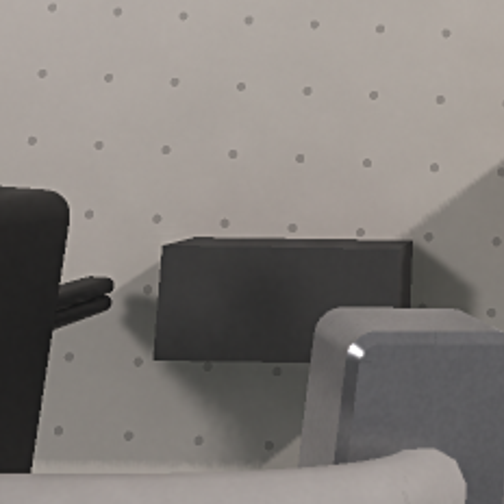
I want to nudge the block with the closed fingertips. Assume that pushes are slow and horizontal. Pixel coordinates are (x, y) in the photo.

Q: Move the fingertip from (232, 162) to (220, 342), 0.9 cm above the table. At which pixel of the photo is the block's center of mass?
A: (289, 297)

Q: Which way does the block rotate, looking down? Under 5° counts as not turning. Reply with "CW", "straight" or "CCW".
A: CCW
